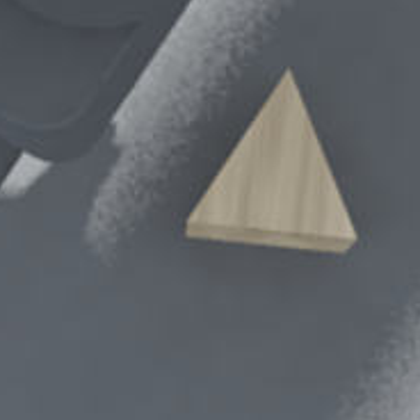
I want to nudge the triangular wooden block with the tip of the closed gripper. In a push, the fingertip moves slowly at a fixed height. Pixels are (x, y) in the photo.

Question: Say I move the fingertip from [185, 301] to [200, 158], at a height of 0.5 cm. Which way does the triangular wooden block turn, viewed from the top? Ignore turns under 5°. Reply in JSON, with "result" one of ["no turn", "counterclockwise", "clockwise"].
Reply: {"result": "clockwise"}
